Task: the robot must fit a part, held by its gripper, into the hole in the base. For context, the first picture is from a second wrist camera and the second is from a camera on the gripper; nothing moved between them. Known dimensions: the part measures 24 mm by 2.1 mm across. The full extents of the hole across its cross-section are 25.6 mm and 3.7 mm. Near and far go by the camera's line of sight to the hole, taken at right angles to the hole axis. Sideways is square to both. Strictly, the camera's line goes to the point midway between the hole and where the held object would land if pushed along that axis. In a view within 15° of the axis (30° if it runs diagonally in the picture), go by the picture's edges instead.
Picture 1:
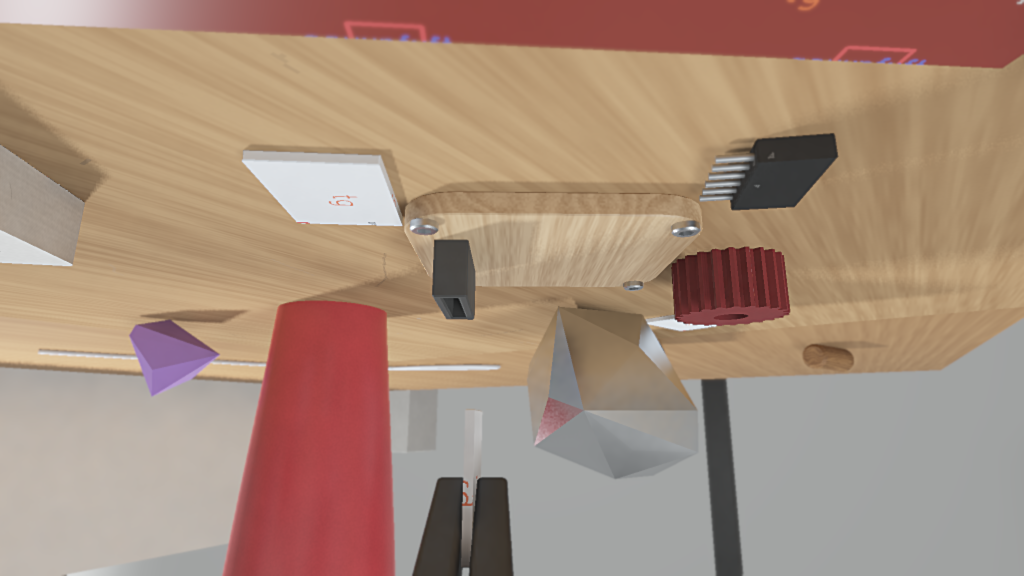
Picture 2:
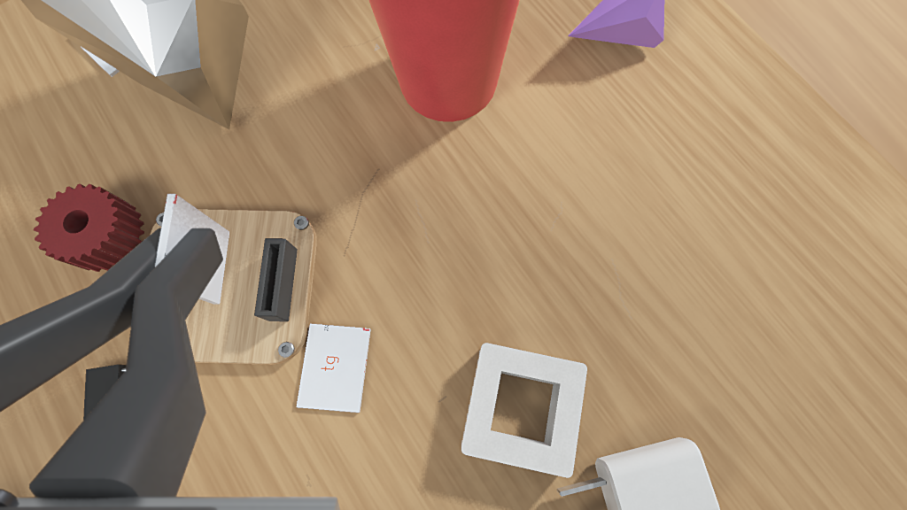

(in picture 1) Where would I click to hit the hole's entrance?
(455, 309)
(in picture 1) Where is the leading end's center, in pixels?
(474, 410)
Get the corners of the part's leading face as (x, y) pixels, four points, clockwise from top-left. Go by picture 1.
(465, 409), (474, 409), (482, 410), (474, 410)
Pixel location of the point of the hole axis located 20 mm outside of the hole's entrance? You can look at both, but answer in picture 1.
(453, 388)
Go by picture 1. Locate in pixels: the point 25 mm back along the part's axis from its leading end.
(471, 521)
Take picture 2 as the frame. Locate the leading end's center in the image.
(221, 267)
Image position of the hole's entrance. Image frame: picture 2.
(270, 276)
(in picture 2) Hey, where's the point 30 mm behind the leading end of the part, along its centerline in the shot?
(168, 238)
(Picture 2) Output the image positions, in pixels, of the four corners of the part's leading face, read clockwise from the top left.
(223, 231), (229, 231), (220, 304), (213, 304)
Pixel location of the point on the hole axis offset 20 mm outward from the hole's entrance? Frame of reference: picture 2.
(247, 262)
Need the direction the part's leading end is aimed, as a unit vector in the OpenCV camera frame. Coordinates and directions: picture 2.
[0.00, 0.27, 0.96]
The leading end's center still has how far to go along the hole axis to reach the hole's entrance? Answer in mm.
25.3 mm
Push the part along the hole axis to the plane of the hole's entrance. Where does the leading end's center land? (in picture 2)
(253, 284)
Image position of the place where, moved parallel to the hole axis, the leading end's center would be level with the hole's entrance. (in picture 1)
(476, 307)
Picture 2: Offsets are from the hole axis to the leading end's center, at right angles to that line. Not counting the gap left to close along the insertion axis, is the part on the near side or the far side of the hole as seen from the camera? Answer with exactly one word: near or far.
far
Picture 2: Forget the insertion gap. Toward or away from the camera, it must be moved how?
Toward the camera
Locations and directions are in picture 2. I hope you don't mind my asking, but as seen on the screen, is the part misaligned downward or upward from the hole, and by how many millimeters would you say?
Downward, 5.3 mm
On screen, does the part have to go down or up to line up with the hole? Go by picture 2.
Up
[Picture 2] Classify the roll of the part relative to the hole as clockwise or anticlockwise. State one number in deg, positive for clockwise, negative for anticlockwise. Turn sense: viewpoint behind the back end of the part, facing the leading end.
-1
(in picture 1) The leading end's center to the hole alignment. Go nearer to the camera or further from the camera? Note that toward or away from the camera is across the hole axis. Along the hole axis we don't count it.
further
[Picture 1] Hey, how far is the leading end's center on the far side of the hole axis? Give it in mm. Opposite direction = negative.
-3.5
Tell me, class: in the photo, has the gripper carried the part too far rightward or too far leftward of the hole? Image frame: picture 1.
It has carried it too far rightward.
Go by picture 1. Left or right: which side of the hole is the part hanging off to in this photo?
right
